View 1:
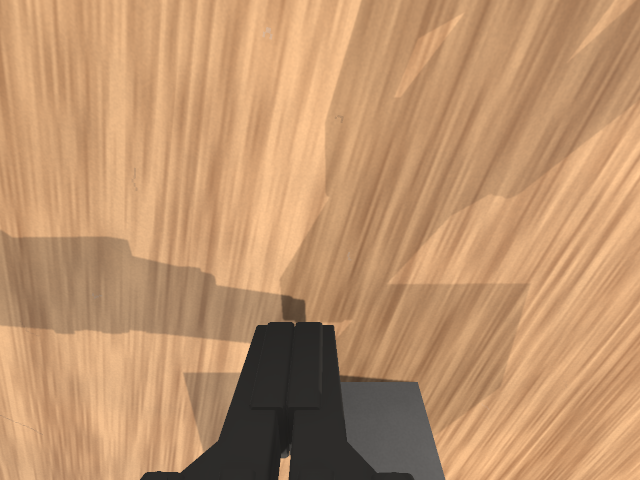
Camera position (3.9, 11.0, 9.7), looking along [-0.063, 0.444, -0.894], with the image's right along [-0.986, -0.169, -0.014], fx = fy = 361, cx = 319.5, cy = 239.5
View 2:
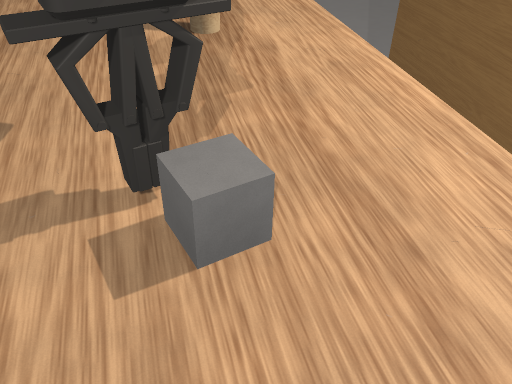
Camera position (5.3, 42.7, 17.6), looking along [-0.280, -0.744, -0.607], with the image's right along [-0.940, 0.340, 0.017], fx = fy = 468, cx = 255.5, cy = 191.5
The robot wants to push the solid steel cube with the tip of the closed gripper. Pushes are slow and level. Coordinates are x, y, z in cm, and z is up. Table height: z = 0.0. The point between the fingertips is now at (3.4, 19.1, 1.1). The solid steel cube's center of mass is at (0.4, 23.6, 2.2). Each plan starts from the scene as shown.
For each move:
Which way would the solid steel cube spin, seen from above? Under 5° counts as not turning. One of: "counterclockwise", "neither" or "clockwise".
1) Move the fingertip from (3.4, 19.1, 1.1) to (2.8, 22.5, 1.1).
counterclockwise
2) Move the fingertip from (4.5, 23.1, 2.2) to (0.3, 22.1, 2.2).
clockwise
